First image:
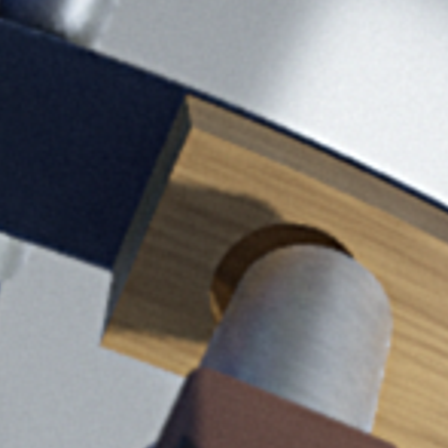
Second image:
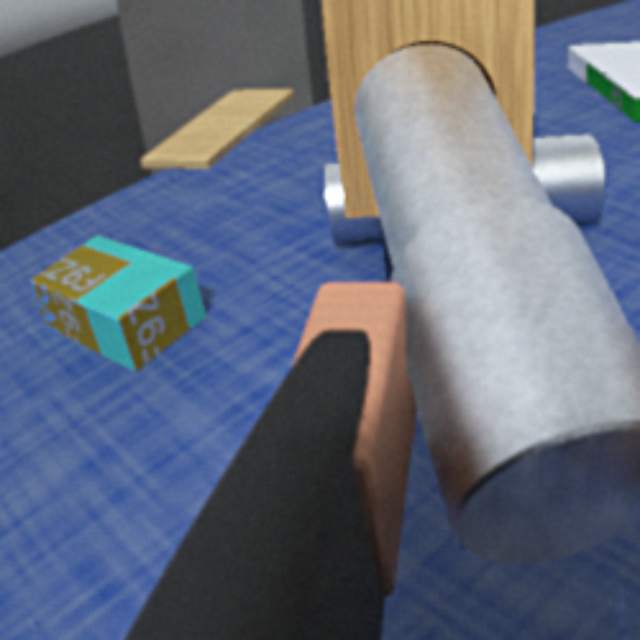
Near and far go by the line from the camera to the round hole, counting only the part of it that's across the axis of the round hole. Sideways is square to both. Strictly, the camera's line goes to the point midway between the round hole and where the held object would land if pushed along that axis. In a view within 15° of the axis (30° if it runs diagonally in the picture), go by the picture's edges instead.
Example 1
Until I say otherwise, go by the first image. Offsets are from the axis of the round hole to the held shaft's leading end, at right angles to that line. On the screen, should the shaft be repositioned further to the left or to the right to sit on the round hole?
It should be repositioned further to the left.
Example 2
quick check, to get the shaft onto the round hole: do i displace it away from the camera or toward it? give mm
toward the camera, 1.2 mm
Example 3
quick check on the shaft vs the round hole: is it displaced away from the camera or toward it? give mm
away from the camera, 1.2 mm
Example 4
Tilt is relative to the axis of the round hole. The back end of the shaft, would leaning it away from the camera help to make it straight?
No
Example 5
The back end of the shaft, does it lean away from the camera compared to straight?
Yes
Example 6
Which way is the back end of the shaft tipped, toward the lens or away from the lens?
Away from the lens
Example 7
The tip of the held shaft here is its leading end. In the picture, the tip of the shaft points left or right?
right
